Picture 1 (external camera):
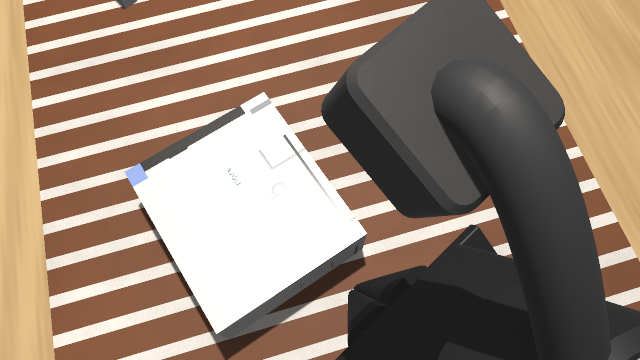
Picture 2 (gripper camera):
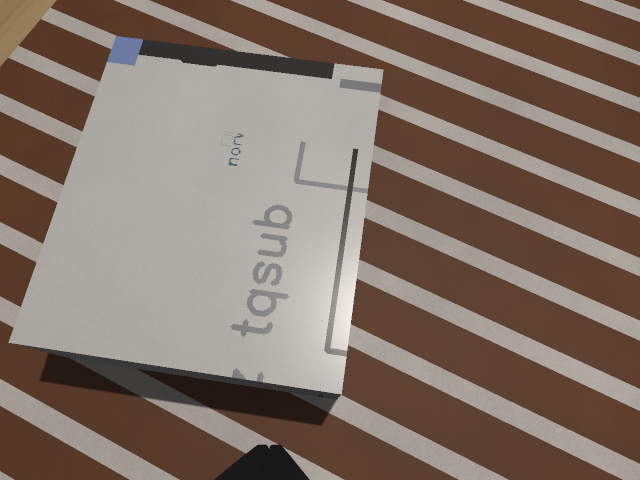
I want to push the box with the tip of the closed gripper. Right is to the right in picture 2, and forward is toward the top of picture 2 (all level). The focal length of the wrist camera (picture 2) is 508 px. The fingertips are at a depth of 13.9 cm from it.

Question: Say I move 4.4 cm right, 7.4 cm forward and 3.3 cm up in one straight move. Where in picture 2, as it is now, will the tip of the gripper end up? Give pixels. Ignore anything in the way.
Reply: (435, 153)

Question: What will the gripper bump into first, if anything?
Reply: The box
